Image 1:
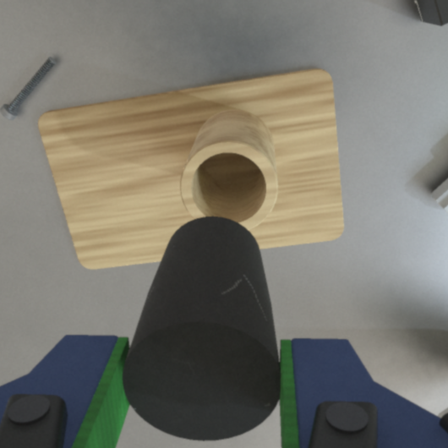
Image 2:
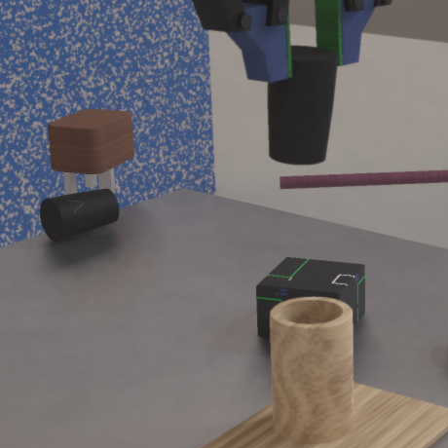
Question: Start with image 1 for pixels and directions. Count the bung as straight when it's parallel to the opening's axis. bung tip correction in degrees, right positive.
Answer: 2.2

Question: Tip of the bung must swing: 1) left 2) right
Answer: 2

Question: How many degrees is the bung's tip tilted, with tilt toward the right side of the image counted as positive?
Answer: -2.2°

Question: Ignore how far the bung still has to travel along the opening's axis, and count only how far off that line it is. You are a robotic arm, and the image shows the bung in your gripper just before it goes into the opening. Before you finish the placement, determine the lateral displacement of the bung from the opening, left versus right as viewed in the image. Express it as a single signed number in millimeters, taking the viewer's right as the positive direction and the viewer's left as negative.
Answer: -1 mm

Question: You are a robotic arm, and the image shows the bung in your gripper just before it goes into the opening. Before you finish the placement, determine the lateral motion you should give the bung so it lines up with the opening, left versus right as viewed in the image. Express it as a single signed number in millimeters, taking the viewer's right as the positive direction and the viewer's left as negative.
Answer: +1 mm

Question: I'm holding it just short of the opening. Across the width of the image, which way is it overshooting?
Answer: To the left.

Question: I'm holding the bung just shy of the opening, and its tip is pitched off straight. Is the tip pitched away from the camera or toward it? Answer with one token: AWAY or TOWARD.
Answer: TOWARD

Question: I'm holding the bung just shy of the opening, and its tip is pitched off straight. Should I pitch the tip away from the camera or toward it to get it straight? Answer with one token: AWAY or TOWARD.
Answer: AWAY

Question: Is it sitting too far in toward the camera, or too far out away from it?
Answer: Too far in toward the camera

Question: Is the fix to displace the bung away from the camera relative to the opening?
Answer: Yes

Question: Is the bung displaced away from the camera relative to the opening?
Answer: No
